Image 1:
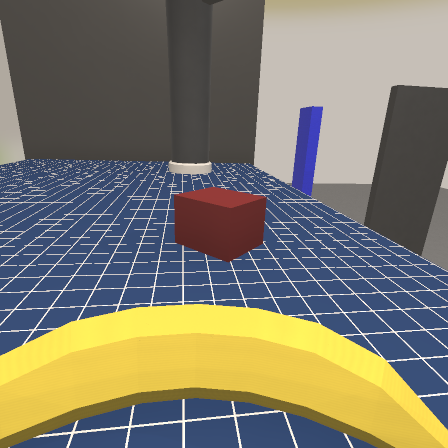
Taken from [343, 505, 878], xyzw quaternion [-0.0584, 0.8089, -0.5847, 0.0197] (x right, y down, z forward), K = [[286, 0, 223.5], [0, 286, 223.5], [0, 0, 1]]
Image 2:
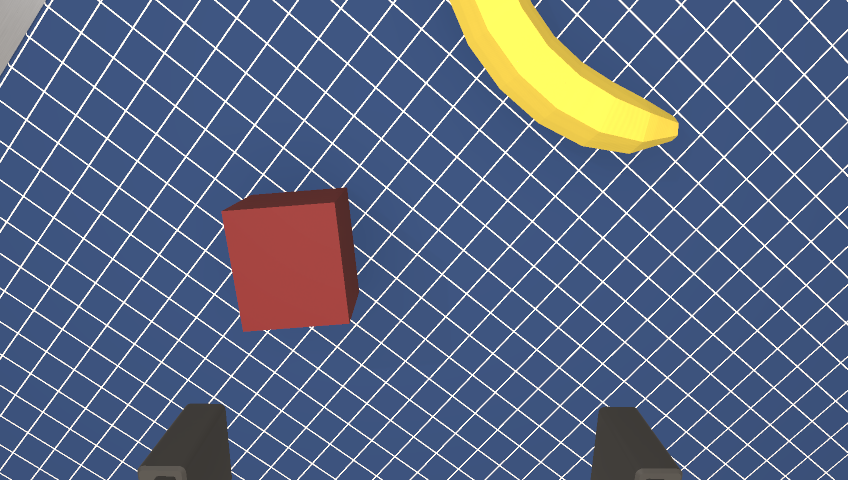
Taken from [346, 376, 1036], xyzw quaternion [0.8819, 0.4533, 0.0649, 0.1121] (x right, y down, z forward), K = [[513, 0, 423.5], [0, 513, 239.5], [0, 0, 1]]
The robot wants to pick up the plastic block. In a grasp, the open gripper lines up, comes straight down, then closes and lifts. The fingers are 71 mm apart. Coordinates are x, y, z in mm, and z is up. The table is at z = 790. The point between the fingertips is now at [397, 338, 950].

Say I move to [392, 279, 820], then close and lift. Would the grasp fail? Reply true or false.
false

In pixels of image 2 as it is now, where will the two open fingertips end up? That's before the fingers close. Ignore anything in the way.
[224, 317] and [382, 319]
